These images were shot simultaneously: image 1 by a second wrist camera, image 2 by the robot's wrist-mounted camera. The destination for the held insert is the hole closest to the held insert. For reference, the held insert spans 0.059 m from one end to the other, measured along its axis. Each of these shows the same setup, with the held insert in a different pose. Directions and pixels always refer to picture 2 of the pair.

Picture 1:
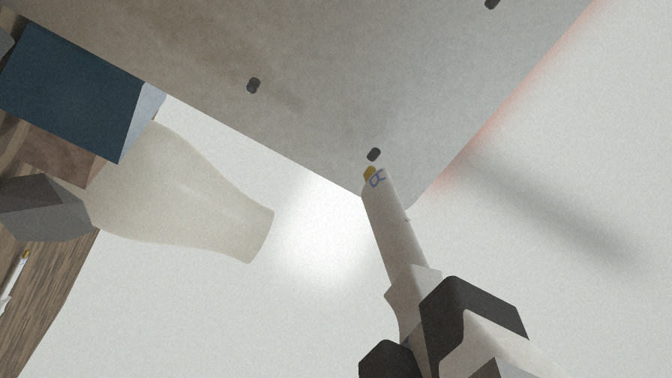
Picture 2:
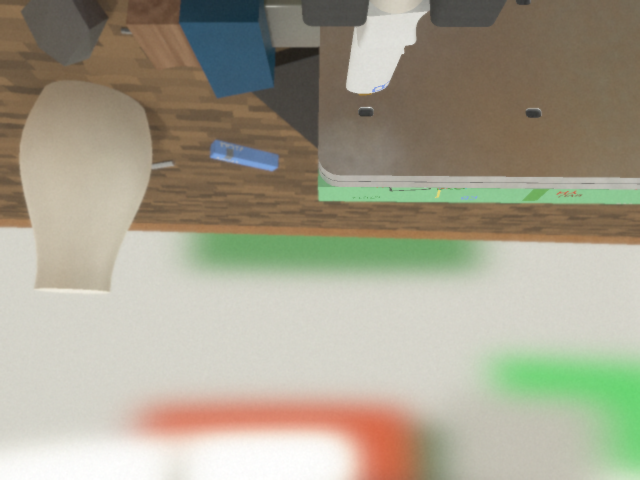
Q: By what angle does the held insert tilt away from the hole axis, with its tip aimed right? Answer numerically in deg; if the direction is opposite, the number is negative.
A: -2
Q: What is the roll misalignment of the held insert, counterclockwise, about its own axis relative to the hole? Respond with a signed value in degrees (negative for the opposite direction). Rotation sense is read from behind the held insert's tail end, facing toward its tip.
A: 5
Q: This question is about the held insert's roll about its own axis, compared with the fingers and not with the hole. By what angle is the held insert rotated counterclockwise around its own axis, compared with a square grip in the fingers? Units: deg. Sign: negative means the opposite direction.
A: 5
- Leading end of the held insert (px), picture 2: (365, 91)

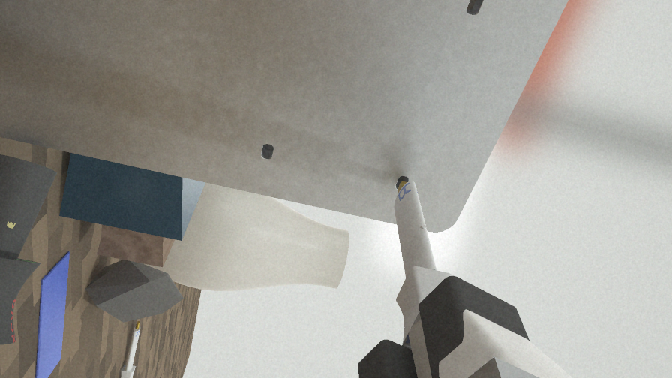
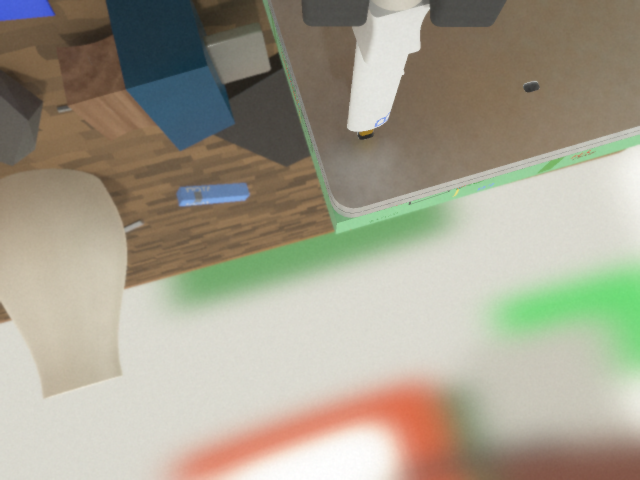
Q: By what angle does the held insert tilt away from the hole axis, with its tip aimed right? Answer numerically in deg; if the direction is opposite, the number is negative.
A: 0
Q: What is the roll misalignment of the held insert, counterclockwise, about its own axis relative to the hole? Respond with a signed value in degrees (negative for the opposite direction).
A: 0
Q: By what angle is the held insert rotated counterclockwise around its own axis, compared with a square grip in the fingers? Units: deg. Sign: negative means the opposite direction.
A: 17
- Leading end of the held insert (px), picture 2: (365, 131)

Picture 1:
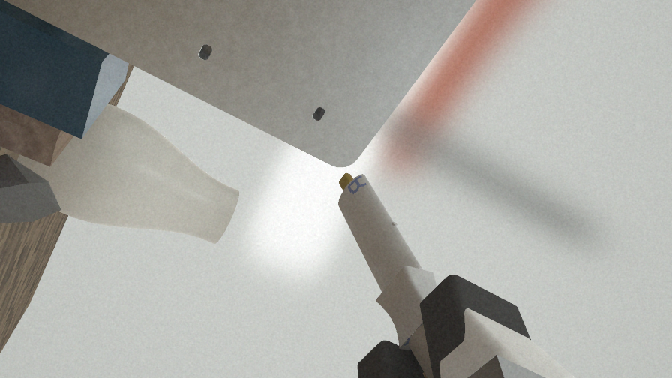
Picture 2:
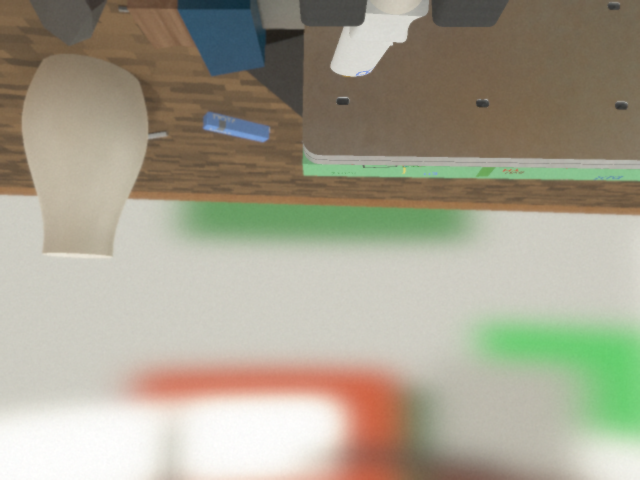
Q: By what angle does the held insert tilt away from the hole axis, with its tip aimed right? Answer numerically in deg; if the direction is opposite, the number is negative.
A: -6
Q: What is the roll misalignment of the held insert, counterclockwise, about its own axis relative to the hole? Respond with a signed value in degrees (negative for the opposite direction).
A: 0
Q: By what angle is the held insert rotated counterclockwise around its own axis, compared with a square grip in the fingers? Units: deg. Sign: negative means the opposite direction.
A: -1
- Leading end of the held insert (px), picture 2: (348, 72)
